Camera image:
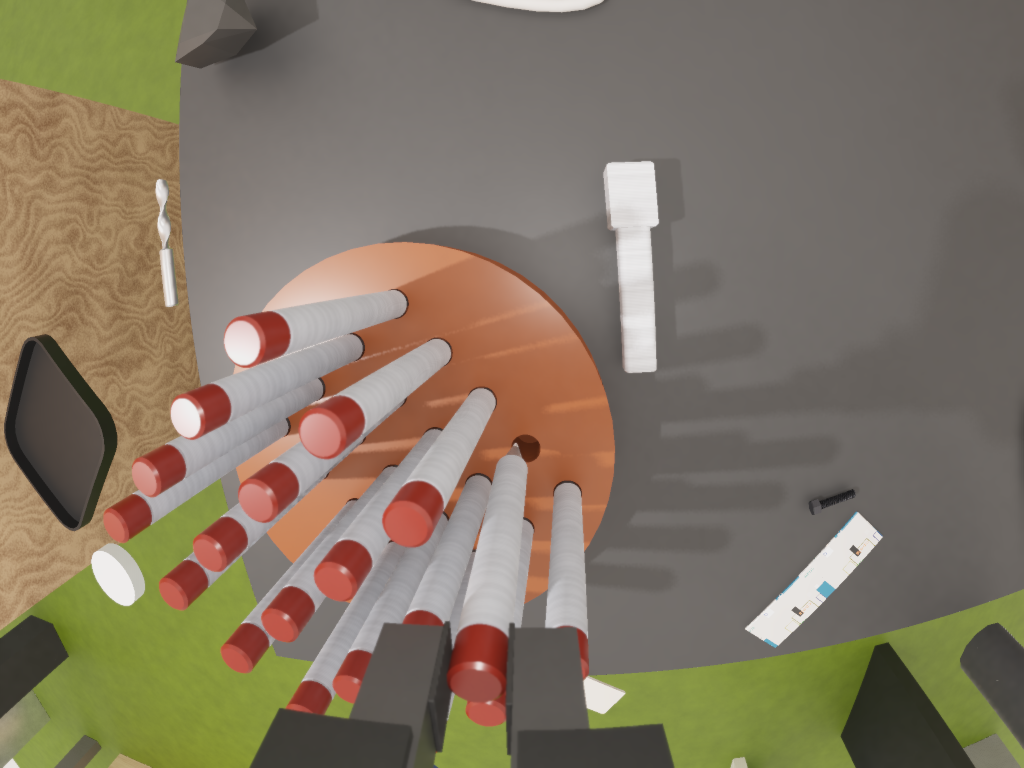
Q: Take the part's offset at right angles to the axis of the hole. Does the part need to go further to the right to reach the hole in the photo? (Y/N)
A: Y
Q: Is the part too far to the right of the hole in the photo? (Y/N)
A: N
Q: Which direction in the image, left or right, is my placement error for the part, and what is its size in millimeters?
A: Left, 5 mm
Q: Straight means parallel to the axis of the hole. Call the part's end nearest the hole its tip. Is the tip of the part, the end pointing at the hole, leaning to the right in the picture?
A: No
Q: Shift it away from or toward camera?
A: Away
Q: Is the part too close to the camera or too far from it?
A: Too close
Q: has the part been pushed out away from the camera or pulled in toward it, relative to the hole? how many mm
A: pulled in toward the camera, 1 mm
